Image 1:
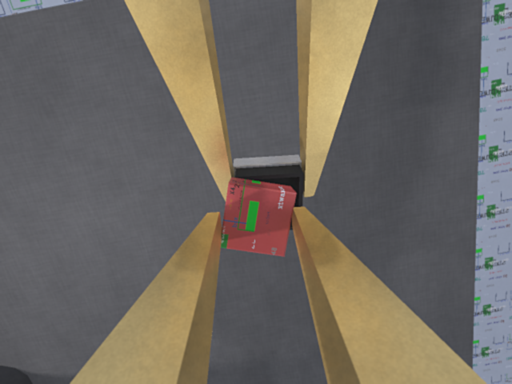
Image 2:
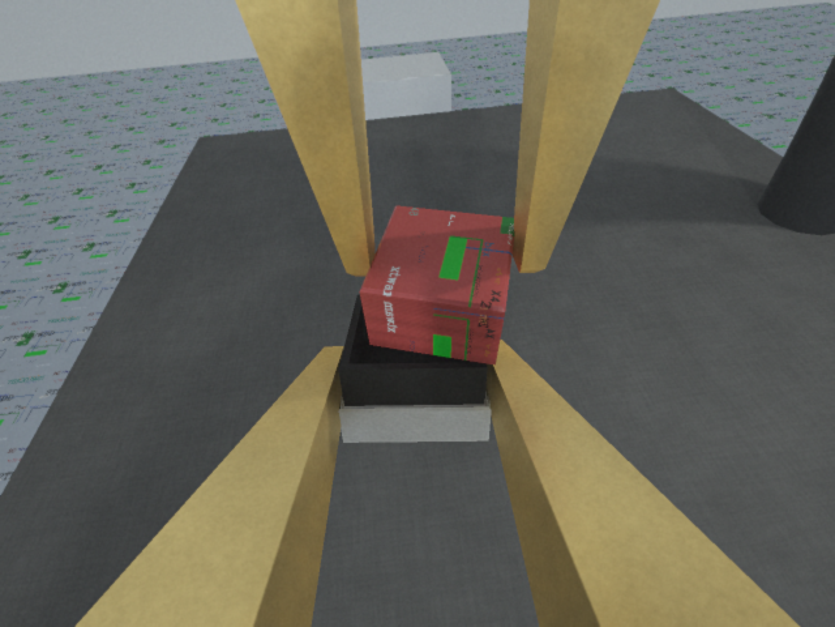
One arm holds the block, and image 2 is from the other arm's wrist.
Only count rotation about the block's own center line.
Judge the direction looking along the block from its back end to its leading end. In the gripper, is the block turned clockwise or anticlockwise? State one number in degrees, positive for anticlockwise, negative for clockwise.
-12
